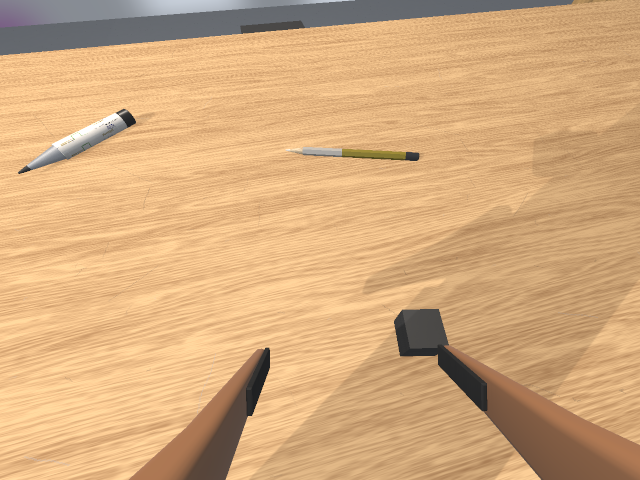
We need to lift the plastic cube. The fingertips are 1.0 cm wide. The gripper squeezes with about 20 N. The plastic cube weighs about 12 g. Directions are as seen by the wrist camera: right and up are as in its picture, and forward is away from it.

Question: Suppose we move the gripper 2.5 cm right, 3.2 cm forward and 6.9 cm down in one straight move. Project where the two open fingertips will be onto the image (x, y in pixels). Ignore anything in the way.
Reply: [323, 449] and [455, 447]

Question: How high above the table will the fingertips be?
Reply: -1.0 cm

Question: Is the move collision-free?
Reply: No.

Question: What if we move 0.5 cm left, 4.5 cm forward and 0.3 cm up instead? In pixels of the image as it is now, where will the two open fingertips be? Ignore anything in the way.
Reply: [275, 320] and [398, 318]

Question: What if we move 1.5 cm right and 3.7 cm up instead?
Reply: [302, 277] and [470, 275]

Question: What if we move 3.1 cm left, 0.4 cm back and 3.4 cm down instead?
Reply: [199, 436] and [373, 433]

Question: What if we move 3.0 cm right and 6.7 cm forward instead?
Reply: [328, 316] and [436, 314]

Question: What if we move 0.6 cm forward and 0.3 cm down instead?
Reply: [272, 357] and [431, 354]

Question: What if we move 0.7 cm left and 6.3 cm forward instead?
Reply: [277, 317] and [387, 315]

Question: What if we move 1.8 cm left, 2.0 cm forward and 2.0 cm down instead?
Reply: [243, 377] and [388, 374]

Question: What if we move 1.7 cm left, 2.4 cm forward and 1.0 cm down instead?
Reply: [248, 355] and [388, 353]
